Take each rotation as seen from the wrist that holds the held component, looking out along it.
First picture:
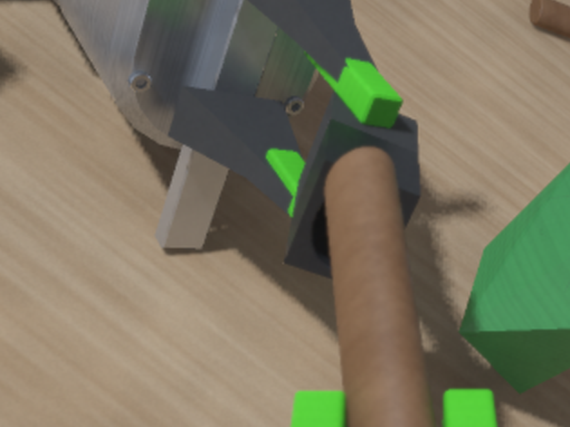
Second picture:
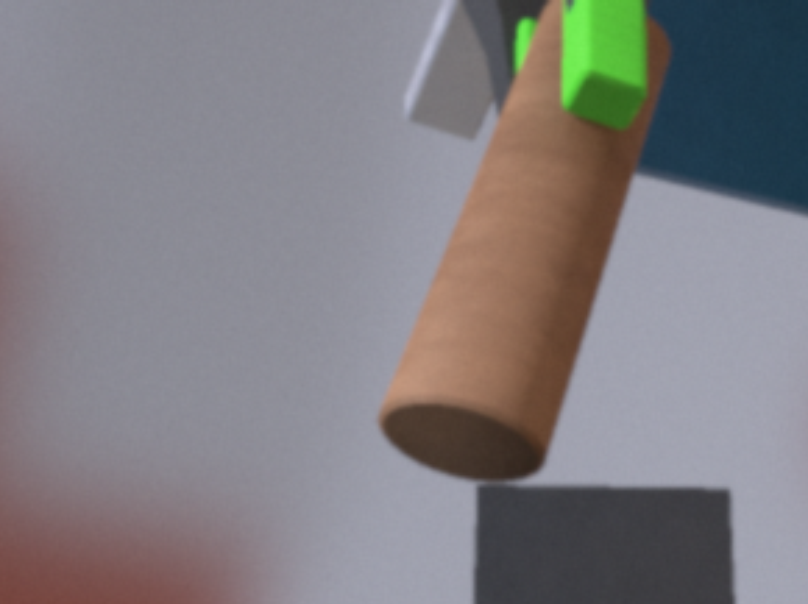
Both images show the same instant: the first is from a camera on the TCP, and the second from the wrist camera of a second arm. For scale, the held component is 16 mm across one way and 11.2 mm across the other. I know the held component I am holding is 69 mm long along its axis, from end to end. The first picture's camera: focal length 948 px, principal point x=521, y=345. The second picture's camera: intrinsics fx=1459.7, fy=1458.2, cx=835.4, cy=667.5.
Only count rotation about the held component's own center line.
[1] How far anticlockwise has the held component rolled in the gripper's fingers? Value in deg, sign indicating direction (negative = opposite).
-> -19
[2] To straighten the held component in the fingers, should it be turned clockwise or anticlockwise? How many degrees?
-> 19° anticlockwise
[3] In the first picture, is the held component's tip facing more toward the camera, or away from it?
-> Away
